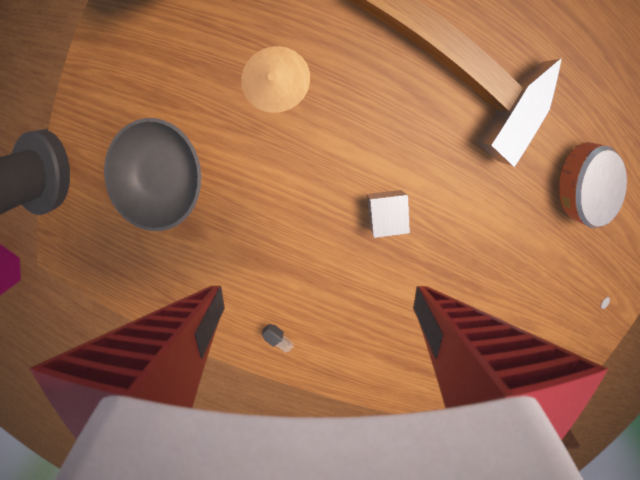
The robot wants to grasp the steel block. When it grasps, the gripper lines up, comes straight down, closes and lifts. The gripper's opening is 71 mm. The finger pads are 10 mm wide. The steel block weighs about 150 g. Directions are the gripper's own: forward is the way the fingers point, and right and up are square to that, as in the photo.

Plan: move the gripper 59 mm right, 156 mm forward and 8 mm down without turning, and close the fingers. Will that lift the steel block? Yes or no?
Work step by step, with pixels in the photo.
Open fingertips: (347, 206) and (430, 207)
Their height above the table: 6 mm
Way in: clear.
The fingers overlap it by 14 mm from their tips.
Width at the pads: 30 mm
Once gripped, the pads press on it about 5° from head-on.
Weight: about 150 g
Center of mass: (388, 213), 5 mm horizontally from the middle of where it's gripped
The pads can hold that.
Answer: Yes

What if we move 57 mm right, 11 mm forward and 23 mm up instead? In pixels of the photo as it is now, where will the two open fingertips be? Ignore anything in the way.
(377, 228) and (534, 230)

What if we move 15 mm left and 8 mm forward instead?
(193, 285) and (372, 288)

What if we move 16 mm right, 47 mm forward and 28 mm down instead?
(282, 297) and (412, 295)

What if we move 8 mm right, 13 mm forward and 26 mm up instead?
(244, 220) and (433, 220)
